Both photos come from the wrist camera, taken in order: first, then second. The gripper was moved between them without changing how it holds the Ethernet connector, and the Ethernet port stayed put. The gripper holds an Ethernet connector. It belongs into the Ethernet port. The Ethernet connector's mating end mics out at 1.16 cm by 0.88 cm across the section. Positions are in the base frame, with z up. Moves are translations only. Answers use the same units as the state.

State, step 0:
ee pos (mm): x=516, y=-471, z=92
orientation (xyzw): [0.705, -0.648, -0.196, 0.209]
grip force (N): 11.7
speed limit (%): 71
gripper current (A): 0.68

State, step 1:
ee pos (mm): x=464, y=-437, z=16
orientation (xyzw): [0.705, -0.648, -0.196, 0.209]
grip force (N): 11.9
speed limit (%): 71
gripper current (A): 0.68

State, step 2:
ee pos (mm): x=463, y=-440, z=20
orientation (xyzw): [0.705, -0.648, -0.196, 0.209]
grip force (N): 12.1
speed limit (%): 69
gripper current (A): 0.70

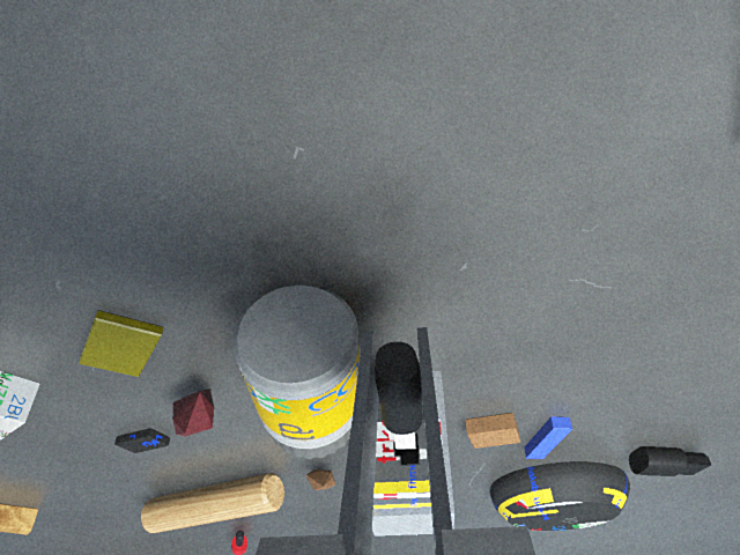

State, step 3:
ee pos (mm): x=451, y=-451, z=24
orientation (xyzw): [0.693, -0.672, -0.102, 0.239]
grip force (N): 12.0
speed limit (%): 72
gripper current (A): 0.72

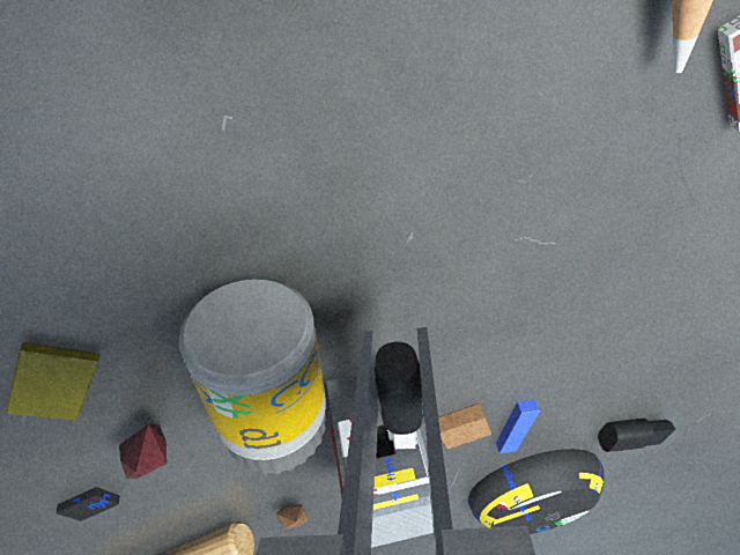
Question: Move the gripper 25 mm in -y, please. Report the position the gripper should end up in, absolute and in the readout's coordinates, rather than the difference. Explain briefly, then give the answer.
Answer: Now at x=451, y=-451, z=24
Move by x=0, y=-25, z=0
x: 451 + 0 = 451
y: -451 - 25 = -476
z: 24 + 0 = 24
=> x=451, y=-476, z=24
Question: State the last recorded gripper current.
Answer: 0.72 A
